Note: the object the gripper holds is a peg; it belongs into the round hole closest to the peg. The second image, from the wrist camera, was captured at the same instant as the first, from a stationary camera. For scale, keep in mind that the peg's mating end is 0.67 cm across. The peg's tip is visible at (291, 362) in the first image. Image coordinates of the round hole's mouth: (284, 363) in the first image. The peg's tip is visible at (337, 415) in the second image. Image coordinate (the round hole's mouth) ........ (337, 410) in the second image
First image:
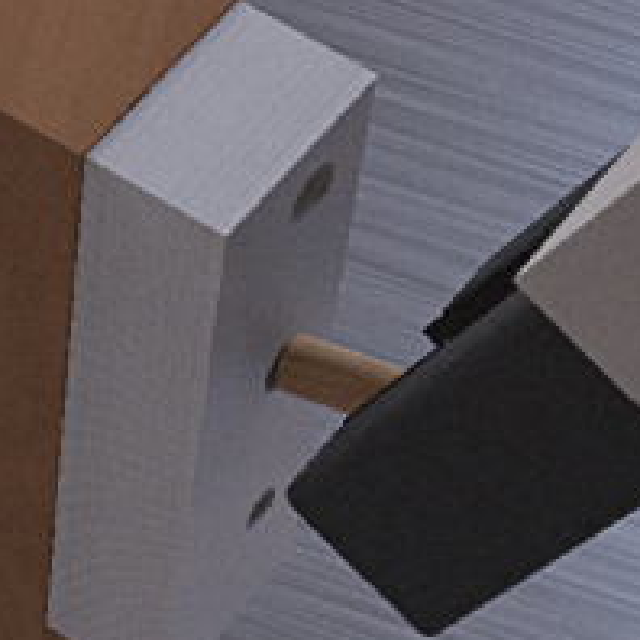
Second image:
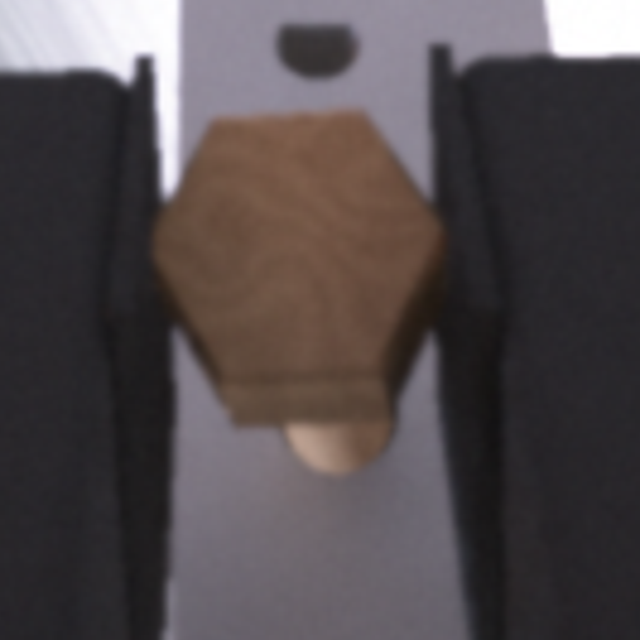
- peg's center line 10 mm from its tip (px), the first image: (371, 390)
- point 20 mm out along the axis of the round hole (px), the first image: (436, 451)
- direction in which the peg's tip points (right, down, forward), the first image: [-0.82, -0.35, 0.45]
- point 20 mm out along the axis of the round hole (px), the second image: (333, 238)
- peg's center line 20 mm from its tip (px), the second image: (311, 310)
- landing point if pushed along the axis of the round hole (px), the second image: (338, 422)
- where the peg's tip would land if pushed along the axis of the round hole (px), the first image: (285, 358)
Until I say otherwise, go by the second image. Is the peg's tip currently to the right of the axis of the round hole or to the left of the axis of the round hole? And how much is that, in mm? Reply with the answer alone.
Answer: 0 mm
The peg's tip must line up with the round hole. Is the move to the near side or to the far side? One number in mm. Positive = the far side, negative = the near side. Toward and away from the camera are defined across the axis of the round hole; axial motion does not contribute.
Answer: 1
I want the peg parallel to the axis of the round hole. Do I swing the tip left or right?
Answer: left
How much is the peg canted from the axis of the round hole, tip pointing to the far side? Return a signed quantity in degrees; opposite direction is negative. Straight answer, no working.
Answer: 11
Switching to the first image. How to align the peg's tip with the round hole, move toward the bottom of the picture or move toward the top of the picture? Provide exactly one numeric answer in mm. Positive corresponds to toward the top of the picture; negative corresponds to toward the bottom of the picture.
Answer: 0
